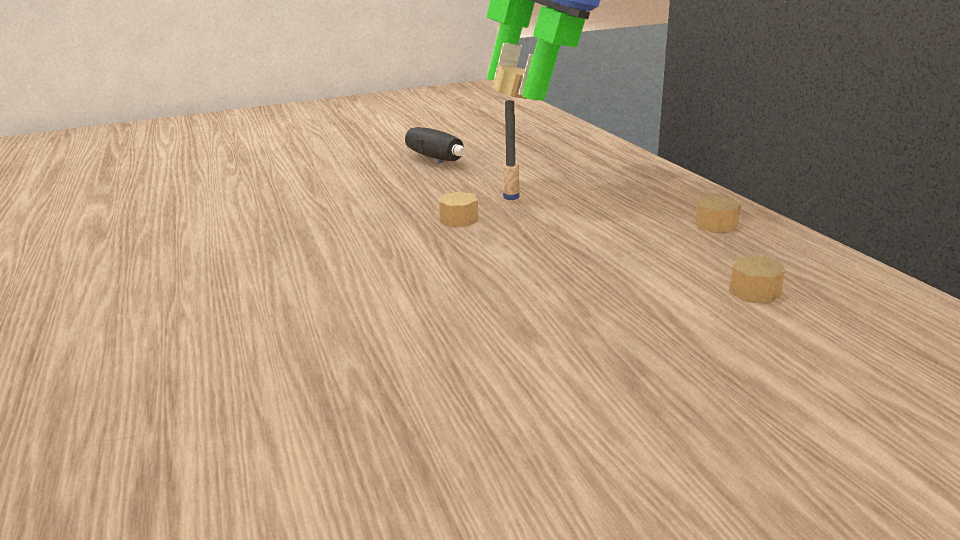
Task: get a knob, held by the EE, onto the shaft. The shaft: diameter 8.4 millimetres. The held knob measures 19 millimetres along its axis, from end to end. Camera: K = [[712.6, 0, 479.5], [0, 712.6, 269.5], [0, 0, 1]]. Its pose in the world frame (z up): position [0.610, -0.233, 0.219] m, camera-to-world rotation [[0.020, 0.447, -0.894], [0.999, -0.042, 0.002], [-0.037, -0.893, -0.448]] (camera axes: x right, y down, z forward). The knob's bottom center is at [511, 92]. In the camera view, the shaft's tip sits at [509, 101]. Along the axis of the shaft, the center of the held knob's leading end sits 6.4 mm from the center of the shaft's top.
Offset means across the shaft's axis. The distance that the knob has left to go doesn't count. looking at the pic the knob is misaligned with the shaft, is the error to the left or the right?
to the right
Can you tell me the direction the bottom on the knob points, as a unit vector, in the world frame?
[0.01, -0.28, -0.96]
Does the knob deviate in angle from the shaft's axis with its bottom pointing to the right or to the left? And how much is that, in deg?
Left, 16°
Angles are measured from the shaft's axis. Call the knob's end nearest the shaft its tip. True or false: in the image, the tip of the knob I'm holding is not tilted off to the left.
False
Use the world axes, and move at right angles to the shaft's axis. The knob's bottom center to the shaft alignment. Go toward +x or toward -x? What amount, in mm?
Unclear from this view: somewhere between 7 mm -x and 8 mm +x. A closer look or another angle would help.
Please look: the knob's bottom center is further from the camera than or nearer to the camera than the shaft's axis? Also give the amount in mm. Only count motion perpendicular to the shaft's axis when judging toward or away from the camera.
Can't tell exactly from this view: somewhere between 4 mm nearer and 12 mm further. A closer look or another angle would help.
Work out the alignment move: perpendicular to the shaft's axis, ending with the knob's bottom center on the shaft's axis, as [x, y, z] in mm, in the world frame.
[3.0, -2.1, 0.0]
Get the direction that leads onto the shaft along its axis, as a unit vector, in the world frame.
[0.00, 0.00, -1.00]
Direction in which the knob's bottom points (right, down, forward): [-0.24, 0.87, 0.42]
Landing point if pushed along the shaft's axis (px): [511, 100]
